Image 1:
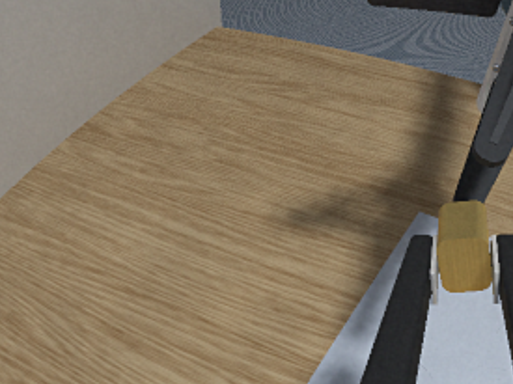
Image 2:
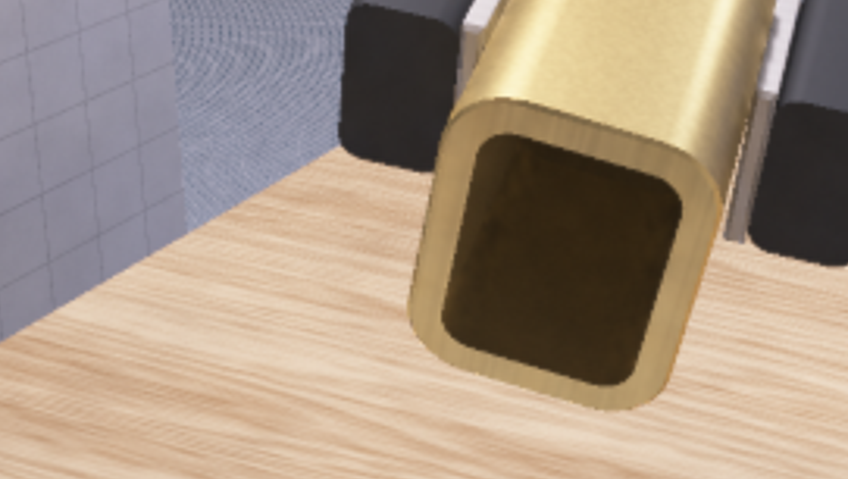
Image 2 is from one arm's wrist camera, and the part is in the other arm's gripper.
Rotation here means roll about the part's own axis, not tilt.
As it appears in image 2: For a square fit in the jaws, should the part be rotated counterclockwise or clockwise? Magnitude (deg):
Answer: Counterclockwise, 4.8°
